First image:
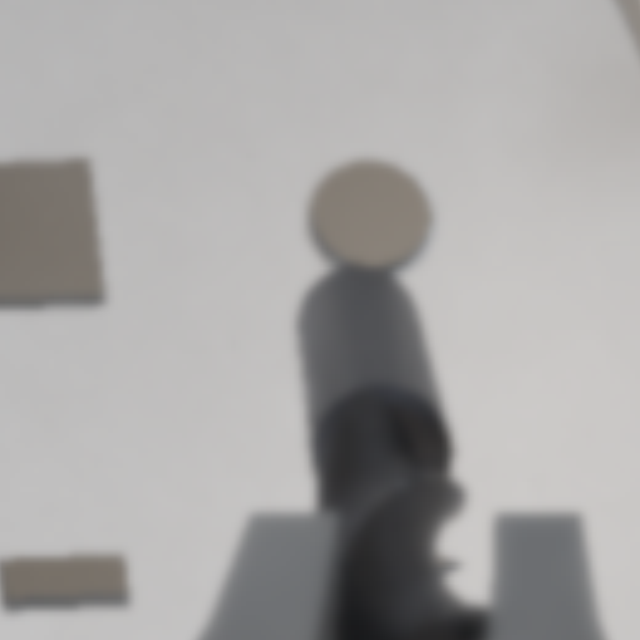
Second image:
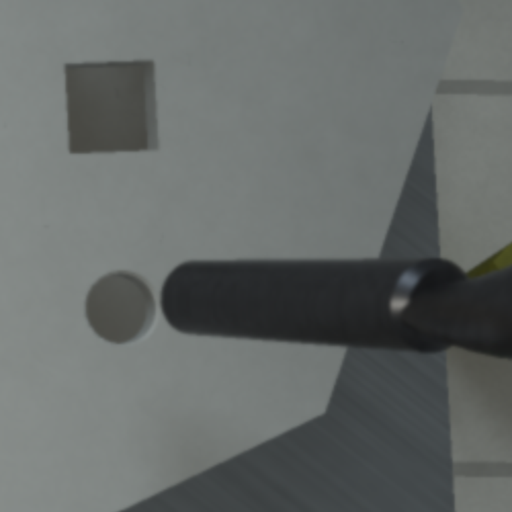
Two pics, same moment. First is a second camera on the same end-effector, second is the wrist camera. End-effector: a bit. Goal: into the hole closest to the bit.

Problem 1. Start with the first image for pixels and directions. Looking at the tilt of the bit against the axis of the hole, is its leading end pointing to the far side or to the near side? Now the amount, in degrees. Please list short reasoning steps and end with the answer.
If it were straight, the bit would be seen about 22° from end-on
It's seen about 14° from end-on
Its tail end leans 22 - 14 = 8° to the near side, so its leading end points to the far side
Answer: 8 deg to the far side
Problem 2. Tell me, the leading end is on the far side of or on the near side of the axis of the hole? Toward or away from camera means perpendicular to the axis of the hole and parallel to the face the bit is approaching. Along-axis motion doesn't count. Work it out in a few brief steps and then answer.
The first image: leading end at (357, 321), hole at (371, 220)
The second image: leading end at (189, 297), hole at (122, 308)
Let g be the gap along the axis, d the offset away from the first image's camera, and s the offset to the right in the first image
s ≈ 0.1 mm
In the first image it looks 6.4 mm out along the axis: 0.34 g + 0.94 d = 6.4
In the second image it looks 6.3 mm out along the axis: 0.46 g - 0.85 d - 0.27 s = 6.3
Solving: g = 15.8 mm, d = 1.1 mm
Answer: Far side
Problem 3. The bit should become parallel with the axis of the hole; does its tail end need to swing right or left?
Left
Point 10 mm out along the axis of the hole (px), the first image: (363, 272)
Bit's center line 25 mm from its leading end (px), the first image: (378, 432)
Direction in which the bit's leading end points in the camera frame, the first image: [-0.10, -0.28, 0.95]
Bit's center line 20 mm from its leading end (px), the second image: (342, 302)
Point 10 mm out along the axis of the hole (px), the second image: (169, 302)
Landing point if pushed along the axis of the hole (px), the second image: (113, 308)
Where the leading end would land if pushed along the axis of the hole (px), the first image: (370, 235)
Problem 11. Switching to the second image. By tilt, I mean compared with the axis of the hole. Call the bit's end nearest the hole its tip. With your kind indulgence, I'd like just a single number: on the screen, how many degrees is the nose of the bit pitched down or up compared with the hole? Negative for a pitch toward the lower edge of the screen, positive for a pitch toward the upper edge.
+7°
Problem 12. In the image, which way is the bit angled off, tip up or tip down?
Tip up
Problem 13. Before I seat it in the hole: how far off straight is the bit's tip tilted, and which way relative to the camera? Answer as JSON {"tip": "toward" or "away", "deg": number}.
{"tip": "toward", "deg": 6}
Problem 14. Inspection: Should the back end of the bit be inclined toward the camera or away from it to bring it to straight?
The back end should be inclined 6° toward the camera.
